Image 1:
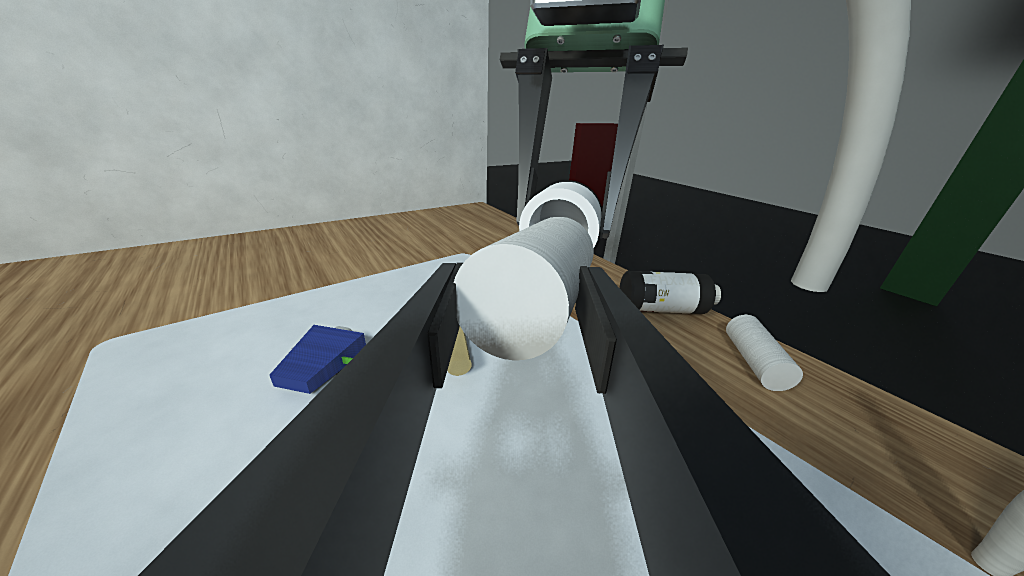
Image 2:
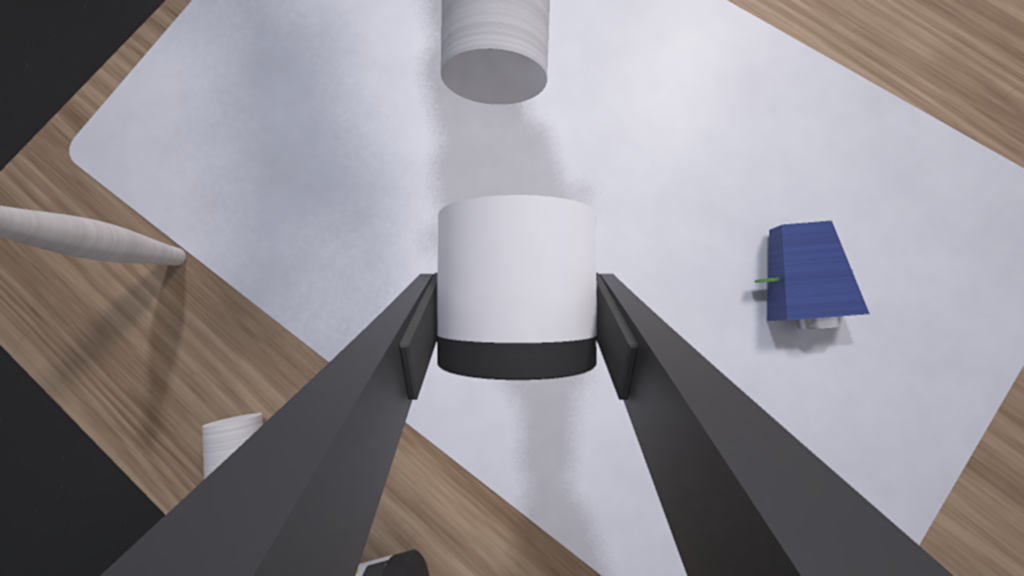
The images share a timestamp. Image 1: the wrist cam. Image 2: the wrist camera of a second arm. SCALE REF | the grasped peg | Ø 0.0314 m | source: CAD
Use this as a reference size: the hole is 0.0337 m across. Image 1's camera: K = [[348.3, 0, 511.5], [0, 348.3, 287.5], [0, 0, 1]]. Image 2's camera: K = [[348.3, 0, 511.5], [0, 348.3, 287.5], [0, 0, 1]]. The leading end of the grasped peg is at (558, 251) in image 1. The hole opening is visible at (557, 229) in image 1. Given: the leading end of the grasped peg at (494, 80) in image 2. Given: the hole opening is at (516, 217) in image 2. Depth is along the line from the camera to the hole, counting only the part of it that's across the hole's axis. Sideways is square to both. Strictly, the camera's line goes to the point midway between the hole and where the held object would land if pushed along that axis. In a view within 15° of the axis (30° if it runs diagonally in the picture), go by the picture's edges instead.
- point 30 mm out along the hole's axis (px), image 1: (548, 243)
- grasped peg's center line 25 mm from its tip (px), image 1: (547, 263)
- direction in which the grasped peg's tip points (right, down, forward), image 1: [0.29, -0.28, 0.92]
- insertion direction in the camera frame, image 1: [0.27, -0.38, 0.89]
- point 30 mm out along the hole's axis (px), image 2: (516, 117)
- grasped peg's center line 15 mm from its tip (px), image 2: (495, 27)
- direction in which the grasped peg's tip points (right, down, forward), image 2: [-0.03, 1.00, 0.07]
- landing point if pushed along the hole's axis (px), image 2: (494, 218)
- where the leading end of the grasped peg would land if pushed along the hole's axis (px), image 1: (569, 230)

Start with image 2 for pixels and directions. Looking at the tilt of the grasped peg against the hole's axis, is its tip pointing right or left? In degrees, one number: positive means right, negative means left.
-1.6

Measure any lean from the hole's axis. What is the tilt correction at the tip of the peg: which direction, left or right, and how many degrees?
Right, 1.6°

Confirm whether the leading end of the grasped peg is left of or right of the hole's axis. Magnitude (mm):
6.6 mm left

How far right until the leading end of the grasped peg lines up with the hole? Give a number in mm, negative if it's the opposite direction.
6.6

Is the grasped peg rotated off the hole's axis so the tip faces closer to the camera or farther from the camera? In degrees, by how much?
5.9 degrees farther

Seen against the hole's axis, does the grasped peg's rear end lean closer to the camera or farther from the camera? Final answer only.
closer

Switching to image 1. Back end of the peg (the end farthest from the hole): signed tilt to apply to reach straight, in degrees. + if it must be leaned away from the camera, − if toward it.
4.5°
